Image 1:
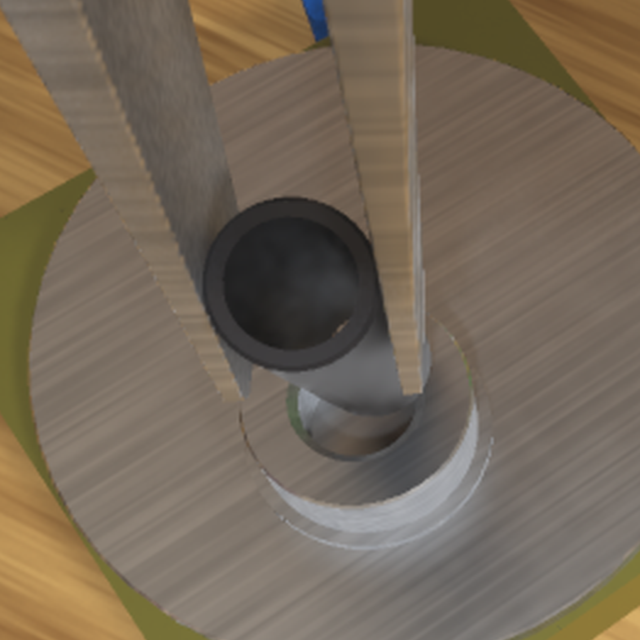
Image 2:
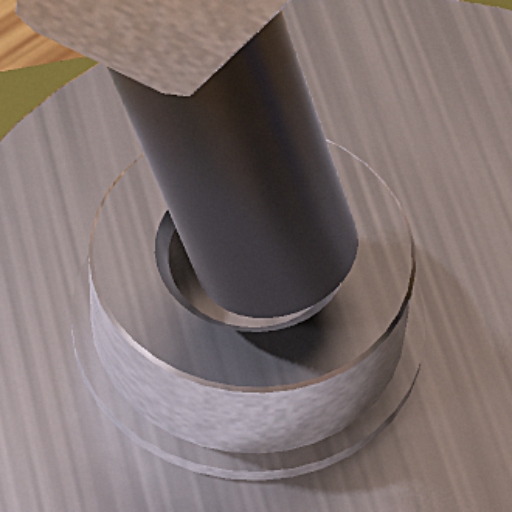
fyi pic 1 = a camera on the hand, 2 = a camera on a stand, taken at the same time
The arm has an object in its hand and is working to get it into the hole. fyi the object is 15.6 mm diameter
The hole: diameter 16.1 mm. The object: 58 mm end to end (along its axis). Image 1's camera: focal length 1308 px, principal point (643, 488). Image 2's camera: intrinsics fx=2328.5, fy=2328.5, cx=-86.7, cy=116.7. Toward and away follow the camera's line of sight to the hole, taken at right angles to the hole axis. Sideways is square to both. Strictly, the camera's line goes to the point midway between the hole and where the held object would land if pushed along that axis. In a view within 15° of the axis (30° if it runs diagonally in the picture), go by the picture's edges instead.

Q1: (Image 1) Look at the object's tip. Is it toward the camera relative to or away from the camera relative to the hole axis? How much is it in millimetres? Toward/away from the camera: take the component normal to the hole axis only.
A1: Away, 2 mm
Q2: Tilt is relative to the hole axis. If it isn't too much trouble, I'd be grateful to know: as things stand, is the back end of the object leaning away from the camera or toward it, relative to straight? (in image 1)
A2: Toward
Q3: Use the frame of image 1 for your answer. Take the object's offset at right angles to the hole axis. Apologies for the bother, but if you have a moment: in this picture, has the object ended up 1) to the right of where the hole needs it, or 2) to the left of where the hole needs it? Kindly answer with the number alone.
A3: 1
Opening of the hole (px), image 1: (356, 397)
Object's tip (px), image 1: (371, 358)
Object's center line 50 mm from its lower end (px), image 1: (307, 298)
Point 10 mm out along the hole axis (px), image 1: (344, 368)
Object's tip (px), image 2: (276, 251)
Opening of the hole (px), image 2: (251, 249)
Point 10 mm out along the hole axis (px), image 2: (254, 190)
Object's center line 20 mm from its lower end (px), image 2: (223, 114)
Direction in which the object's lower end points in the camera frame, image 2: [0.34, 0.65, 0.68]
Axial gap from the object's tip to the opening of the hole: 6 mm
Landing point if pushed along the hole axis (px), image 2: (273, 282)
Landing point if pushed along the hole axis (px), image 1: (377, 374)
